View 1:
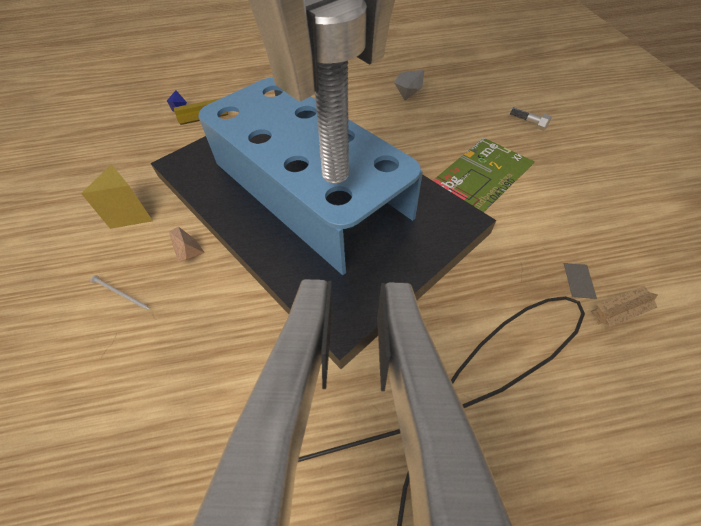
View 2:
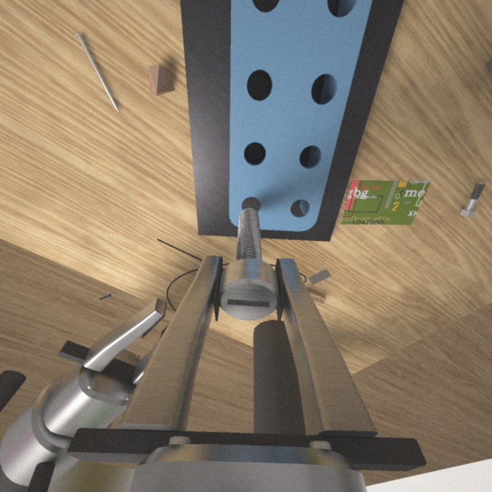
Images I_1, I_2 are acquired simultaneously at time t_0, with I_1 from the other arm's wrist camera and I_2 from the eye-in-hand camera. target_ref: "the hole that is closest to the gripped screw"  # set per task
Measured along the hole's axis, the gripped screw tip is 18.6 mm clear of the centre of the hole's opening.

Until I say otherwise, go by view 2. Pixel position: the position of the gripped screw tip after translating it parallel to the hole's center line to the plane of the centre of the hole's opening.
(249, 207)

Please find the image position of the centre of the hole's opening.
(251, 206)

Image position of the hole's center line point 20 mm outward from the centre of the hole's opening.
(251, 216)

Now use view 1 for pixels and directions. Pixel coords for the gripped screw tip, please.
(335, 174)

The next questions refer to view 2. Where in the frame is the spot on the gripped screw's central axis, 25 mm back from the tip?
(249, 233)

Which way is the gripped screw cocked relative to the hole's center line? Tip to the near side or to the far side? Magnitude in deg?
2.1 degrees to the near side

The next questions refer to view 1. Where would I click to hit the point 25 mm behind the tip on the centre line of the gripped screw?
(333, 137)

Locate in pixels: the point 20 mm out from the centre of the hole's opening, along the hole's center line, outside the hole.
(336, 170)

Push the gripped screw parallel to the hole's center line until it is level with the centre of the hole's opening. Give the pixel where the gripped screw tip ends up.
(337, 197)

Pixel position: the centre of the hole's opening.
(338, 195)

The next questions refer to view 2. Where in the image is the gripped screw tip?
(249, 216)
